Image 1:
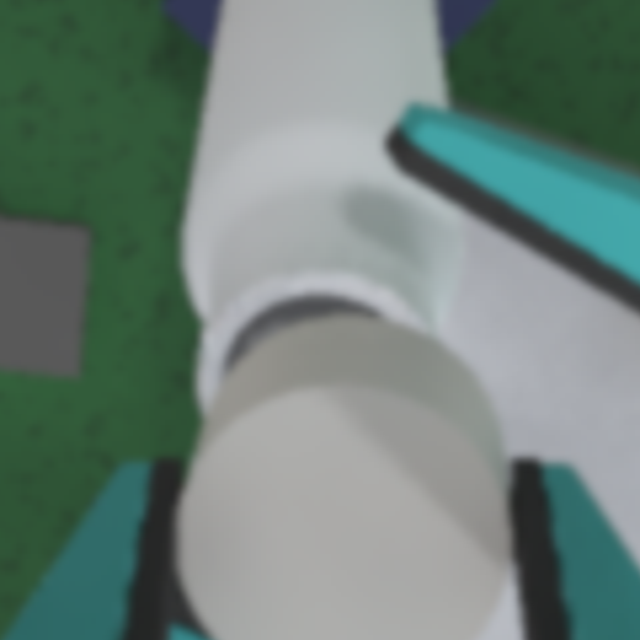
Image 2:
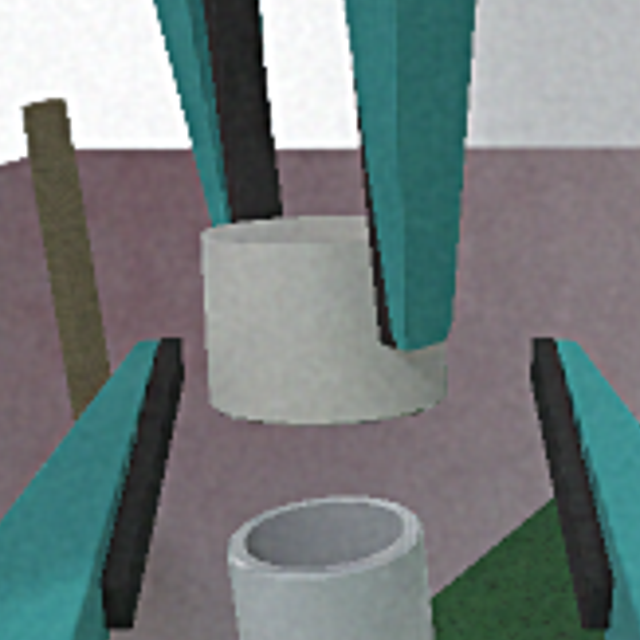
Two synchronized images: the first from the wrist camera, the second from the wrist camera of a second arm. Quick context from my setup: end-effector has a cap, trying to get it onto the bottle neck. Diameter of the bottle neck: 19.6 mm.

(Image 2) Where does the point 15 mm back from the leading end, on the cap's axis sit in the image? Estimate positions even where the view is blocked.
(322, 241)

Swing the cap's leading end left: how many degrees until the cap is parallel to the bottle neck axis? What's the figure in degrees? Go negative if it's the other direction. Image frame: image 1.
2

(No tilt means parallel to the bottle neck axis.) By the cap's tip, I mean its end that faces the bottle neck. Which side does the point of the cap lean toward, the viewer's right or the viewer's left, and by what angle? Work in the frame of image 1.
The viewer's right, 2°

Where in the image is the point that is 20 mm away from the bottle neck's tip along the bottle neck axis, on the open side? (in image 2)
(300, 341)

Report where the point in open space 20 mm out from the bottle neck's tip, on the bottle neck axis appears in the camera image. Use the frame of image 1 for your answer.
(316, 505)

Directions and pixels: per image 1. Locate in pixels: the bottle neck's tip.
(319, 386)

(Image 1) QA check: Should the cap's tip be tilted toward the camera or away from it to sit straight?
The tip should be tilted 7° toward the camera.

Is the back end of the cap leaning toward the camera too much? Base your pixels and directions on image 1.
Yes

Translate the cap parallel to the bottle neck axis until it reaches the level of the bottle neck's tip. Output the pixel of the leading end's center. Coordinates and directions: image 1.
(351, 377)

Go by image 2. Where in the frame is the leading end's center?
(328, 398)

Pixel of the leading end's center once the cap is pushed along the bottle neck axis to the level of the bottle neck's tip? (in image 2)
(345, 538)

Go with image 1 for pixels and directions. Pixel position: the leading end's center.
(352, 461)

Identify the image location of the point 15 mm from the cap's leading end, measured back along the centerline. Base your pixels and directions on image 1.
(344, 539)

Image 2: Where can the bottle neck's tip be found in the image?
(324, 533)

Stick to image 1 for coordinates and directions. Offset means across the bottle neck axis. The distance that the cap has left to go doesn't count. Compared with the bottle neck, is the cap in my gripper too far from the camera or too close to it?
It's too close to the camera.

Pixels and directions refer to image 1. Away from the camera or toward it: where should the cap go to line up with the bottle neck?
Away from it

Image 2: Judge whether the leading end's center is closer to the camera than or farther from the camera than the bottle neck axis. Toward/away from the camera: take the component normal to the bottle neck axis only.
closer

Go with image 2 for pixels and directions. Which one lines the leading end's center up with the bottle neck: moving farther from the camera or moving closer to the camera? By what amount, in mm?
farther, 1.8 mm

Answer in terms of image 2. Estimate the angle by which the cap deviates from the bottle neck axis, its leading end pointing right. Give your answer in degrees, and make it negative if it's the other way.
-5
